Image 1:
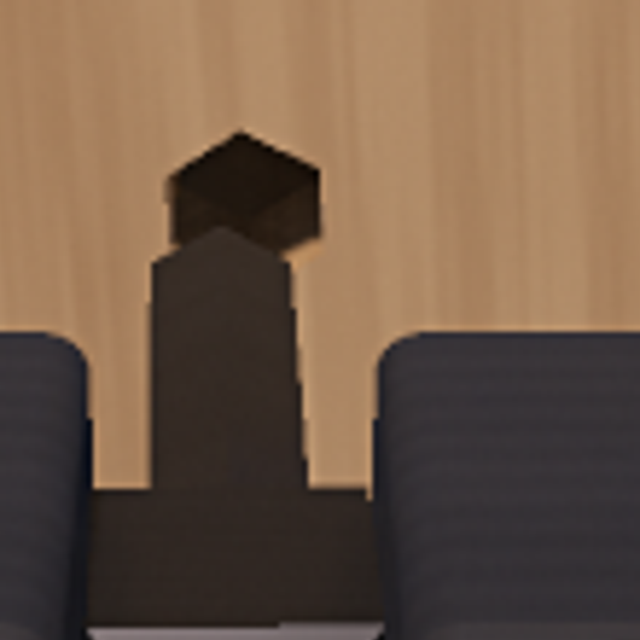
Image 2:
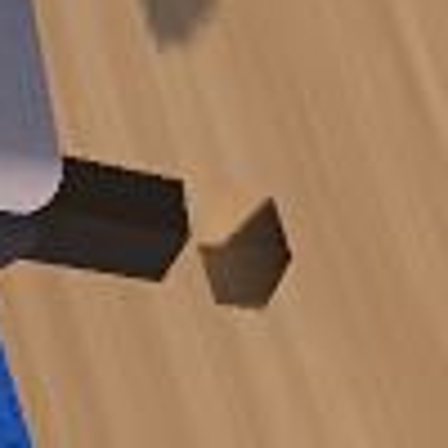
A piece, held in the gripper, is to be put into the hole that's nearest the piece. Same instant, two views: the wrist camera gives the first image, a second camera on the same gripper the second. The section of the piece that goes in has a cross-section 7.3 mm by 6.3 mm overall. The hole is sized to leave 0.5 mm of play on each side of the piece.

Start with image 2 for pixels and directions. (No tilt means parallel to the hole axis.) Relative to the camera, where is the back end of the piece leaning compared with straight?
Away from the camera
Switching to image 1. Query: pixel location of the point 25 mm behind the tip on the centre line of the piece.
(230, 597)
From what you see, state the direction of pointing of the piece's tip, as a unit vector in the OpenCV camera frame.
[-0.02, -0.43, 0.90]
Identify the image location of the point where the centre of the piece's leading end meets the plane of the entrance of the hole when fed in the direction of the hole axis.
(222, 238)
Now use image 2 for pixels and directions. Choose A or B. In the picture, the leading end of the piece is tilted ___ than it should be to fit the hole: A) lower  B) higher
A
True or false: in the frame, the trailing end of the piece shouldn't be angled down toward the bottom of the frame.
False
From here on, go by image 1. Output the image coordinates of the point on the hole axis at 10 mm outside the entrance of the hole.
(245, 280)
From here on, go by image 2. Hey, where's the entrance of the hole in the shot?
(243, 251)
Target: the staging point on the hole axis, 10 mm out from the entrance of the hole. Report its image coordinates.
(136, 250)
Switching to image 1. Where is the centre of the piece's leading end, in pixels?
(221, 299)
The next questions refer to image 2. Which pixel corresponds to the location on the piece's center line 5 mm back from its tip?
(92, 215)
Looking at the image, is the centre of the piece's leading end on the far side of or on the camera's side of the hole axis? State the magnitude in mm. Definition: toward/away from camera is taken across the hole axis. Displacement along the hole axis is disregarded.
Camera's side, 0.6 mm
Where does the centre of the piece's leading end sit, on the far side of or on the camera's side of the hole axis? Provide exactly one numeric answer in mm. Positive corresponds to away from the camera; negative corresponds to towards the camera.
-0.6
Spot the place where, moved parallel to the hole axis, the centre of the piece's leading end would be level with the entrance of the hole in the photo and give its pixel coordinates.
(250, 228)
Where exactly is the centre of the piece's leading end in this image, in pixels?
(152, 227)
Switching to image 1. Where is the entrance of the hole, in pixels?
(245, 215)
